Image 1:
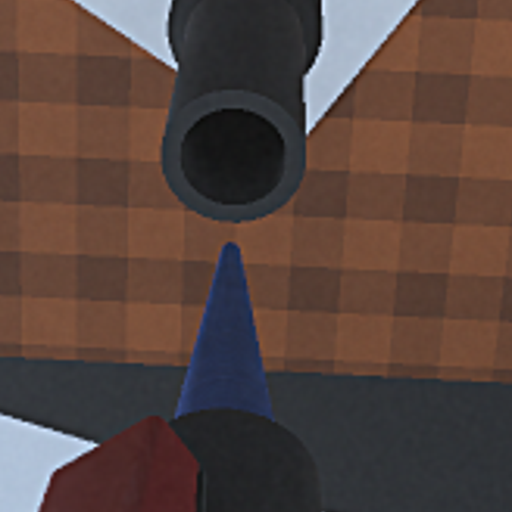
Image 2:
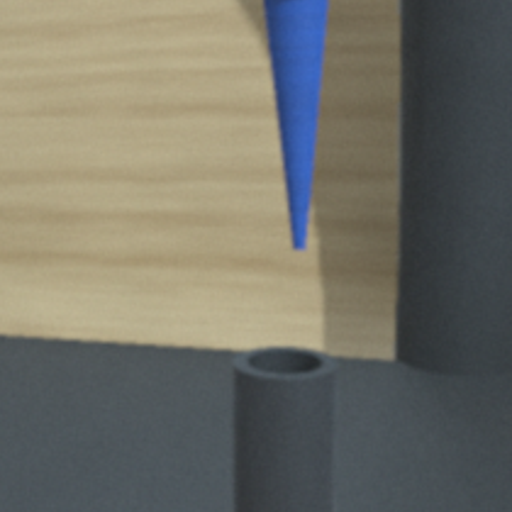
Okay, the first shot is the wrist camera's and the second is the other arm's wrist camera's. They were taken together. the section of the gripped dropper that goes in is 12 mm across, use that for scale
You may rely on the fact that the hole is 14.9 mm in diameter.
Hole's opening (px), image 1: (233, 157)
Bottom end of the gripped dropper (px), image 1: (230, 251)
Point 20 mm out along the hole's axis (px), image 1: (227, 222)
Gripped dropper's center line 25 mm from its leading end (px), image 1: (226, 355)
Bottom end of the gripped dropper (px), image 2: (299, 249)
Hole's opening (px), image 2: (284, 361)
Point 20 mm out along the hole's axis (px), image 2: (285, 264)
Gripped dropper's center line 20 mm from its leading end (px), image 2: (297, 145)
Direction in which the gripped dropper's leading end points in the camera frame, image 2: [0.08, 0.97, 0.23]
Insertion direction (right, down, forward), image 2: [0.06, 0.97, 0.25]
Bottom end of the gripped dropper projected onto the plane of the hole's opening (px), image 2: (297, 360)
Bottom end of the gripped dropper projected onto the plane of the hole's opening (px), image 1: (237, 175)

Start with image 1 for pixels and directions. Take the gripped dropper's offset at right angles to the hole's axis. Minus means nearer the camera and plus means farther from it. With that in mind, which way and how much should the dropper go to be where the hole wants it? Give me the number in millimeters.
-2.6 mm

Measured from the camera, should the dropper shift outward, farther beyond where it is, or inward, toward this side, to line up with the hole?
Inward

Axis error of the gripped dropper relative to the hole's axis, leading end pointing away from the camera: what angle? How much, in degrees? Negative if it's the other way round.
1

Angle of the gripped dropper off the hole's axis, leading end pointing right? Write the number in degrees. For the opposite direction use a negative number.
-1
